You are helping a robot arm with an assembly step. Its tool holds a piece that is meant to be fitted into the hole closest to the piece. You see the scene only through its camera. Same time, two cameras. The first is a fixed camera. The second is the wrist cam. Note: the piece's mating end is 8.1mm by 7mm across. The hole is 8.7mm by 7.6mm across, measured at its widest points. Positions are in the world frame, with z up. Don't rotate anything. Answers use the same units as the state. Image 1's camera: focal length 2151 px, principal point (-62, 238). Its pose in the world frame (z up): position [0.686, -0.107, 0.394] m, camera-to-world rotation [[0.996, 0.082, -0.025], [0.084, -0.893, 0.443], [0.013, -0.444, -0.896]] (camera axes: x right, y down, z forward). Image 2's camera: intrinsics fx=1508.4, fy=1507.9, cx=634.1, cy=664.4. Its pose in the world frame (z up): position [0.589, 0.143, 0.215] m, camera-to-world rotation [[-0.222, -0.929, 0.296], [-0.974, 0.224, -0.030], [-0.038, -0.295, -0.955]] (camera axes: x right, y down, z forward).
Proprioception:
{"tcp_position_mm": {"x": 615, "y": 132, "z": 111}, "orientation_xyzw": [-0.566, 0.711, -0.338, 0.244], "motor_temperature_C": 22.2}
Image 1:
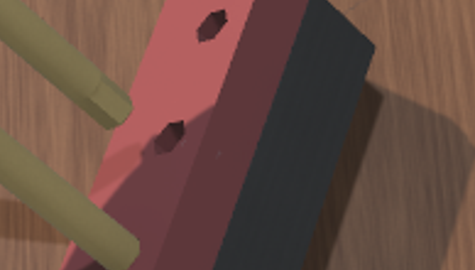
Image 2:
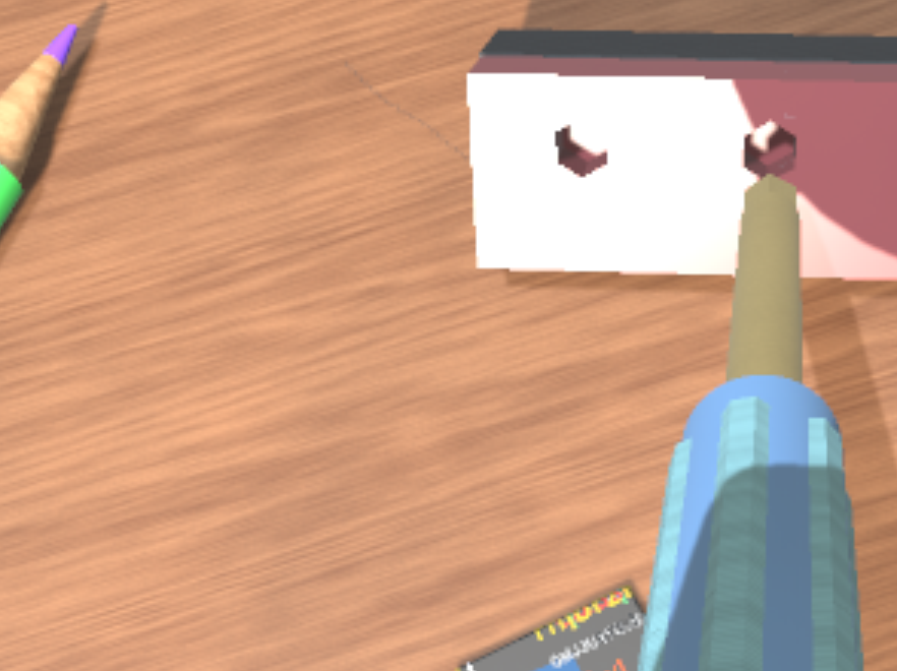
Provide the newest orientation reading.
[-0.566, 0.711, -0.338, 0.244]

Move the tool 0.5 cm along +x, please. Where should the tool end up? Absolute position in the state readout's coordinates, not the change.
{"x": 620, "y": 132, "z": 111}

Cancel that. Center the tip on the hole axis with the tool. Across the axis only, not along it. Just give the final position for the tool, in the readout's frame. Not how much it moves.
{"x": 618, "y": 132, "z": 114}
